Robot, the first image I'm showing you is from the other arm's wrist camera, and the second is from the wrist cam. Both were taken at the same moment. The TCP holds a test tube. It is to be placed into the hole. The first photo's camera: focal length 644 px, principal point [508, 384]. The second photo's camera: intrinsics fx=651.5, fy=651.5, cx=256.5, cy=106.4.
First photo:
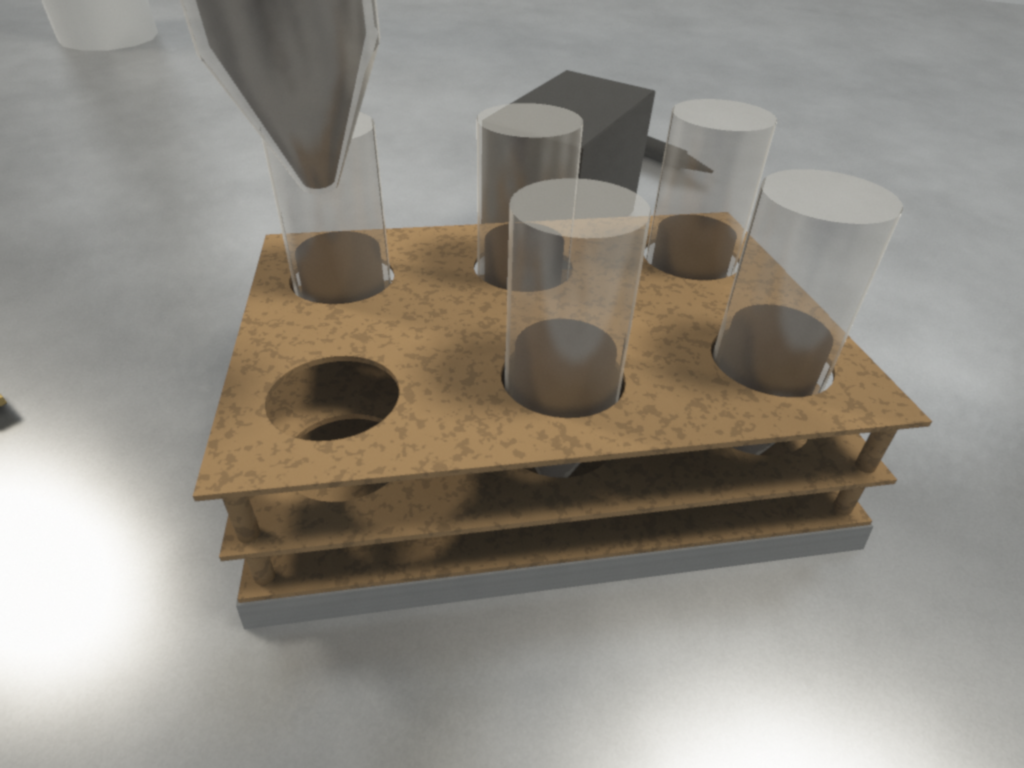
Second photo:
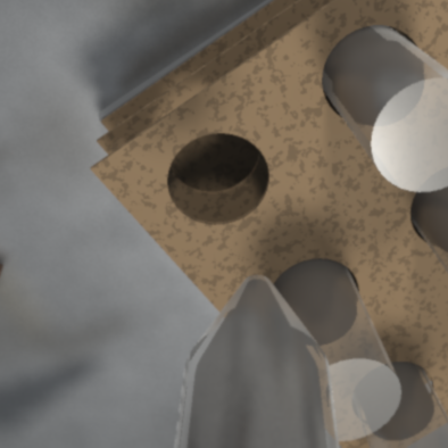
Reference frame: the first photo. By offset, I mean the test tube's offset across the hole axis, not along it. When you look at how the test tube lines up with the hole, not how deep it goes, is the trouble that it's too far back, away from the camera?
Yes
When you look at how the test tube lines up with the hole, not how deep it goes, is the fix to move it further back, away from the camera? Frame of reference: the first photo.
No
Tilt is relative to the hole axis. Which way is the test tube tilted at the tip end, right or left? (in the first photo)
Right
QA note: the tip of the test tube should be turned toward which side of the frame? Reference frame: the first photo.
Left
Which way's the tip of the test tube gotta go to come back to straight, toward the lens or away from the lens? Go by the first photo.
Toward
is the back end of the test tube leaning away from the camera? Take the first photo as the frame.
no
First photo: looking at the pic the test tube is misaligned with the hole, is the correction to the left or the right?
to the left
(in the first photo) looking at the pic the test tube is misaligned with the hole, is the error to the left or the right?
to the right
